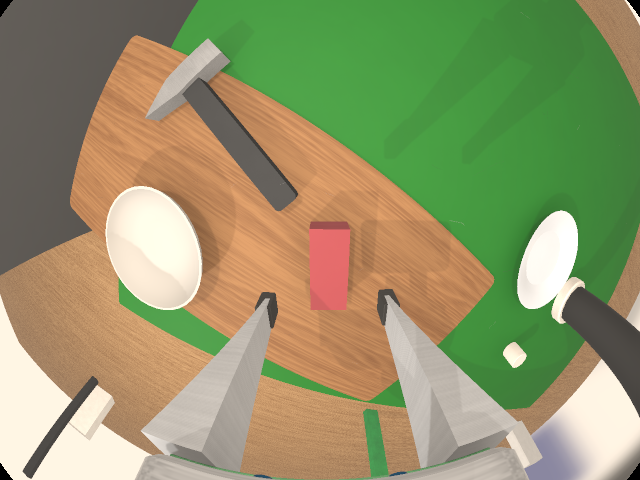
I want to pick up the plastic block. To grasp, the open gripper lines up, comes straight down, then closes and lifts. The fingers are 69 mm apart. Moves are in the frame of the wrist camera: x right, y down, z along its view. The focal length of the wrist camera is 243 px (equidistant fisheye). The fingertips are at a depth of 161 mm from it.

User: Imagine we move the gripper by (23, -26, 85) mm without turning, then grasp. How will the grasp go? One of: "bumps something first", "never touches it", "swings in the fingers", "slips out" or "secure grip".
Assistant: bumps something first

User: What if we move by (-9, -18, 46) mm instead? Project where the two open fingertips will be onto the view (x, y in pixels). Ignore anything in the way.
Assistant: (275, 269) and (355, 267)

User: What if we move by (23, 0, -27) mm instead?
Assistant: (308, 314) and (423, 308)

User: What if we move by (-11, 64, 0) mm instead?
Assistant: (266, 379) and (357, 379)

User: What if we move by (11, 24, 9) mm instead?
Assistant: (294, 330) and (387, 326)
